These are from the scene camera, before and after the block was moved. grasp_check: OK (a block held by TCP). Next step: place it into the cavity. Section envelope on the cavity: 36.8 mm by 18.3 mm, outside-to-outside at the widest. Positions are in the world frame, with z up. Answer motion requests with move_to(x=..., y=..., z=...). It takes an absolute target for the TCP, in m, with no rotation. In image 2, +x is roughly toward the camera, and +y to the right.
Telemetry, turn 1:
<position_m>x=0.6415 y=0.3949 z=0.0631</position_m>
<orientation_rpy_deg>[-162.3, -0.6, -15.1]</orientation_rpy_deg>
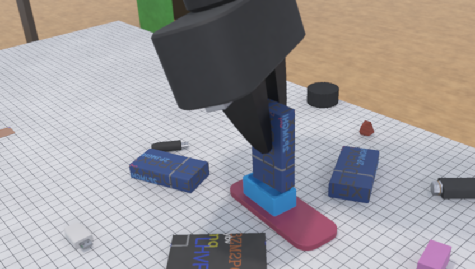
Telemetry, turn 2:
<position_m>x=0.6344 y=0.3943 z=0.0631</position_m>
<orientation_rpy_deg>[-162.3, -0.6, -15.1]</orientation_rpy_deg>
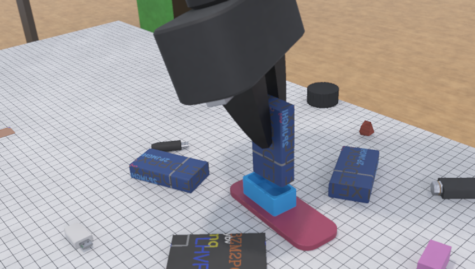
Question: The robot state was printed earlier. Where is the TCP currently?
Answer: x=0.6344 y=0.3943 z=0.0631
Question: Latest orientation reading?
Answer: [-162.3, -0.6, -15.1]
